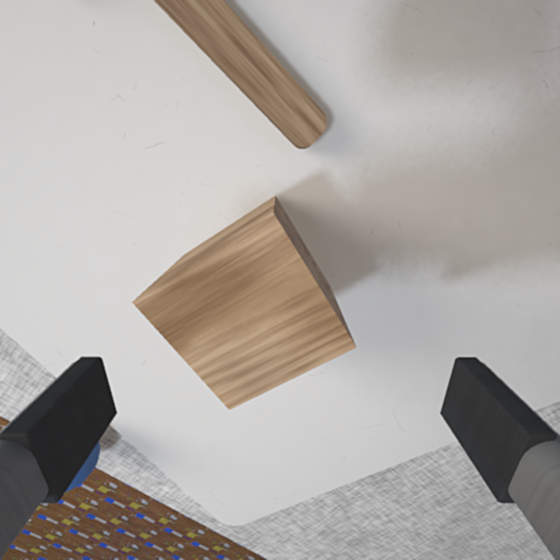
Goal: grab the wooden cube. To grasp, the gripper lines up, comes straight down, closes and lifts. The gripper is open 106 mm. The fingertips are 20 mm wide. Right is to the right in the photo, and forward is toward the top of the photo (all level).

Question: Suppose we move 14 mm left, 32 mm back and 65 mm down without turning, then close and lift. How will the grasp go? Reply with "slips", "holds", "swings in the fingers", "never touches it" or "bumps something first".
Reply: slips
